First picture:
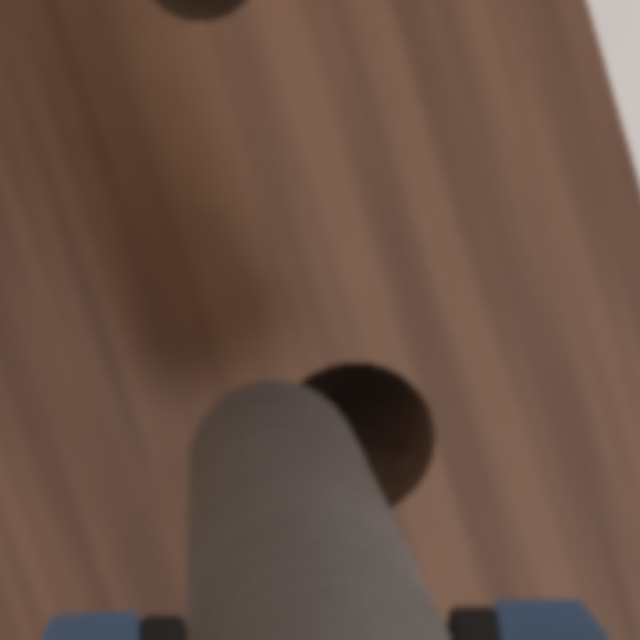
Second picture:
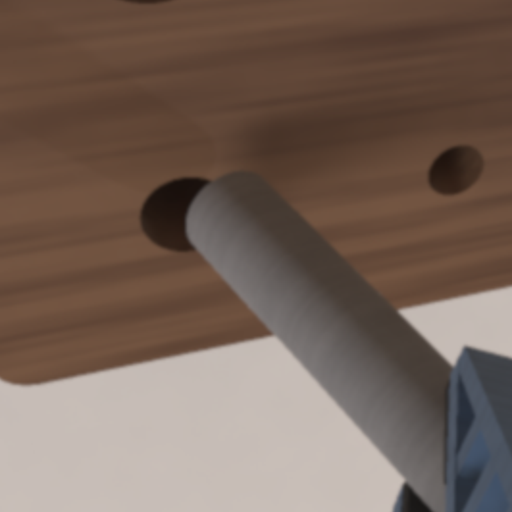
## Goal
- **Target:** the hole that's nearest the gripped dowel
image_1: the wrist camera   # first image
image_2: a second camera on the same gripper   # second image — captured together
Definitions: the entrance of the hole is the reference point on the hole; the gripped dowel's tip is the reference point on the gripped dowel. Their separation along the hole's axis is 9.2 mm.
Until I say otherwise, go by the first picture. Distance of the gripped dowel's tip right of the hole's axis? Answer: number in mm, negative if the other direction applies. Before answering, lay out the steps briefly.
Leading end at [274, 470], hole at [353, 440]
Gap along the axis ≈ 9.2 mm
Pushed straight in, it lands at [260, 413]
Its miss has a component of 81.3 px left
Scale that way ≈ 12.11 px/mm
Offset = 81.3 / 12.11 = 6.7 mm
Final answer: -6.7
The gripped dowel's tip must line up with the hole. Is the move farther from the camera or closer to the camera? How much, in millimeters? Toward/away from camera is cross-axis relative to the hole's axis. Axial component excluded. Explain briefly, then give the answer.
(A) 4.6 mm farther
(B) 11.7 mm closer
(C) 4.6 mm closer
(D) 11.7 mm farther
The first picture: leading end at [274, 470], hole at [353, 440]
The second picture: leading end at [229, 213], hole at [187, 215]
Let g be the gap along the axis, d the offset away from the first picture's camera, and s the offset to the right in the first picture
s ≈ -6.7 mm
In the first picture it looks 0.2 mm out along the axis: 0.48 g + 0.87 d + 0.04 s = 0.2
In the second picture it looks 1.2 mm out along the axis: 0.63 g - 0.12 d + 0.77 s = 1.2
Solving: g = 9.2 mm, d = -4.6 mm
Final answer: A
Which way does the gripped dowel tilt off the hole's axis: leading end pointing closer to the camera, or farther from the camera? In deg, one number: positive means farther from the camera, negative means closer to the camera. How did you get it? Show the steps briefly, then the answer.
If it were straight, the gripped dowel would be seen about 29° from end-on
It's seen about 11° from end-on
Its back end leans 29 - 11 = 18° closer to the camera, so its leading end points farther from the camera
Final answer: 18
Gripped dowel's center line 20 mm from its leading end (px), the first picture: [287, 530]
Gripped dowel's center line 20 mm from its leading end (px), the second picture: [311, 298]
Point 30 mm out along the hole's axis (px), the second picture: [234, 358]
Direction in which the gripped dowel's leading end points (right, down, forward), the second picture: [-0.63, -0.63, 0.46]
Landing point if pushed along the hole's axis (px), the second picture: [215, 173]
